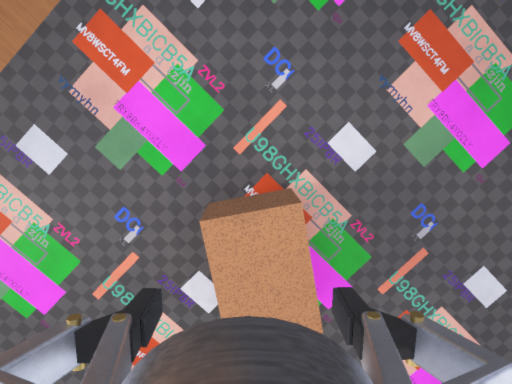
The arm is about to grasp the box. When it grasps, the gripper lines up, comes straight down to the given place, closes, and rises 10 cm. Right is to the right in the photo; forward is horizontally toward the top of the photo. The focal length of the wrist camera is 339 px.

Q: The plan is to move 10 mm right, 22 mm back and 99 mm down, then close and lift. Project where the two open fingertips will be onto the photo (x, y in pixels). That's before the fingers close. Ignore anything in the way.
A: [211, 260] and [311, 260]

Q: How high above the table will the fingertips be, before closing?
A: 23 mm

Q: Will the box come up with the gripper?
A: Yes
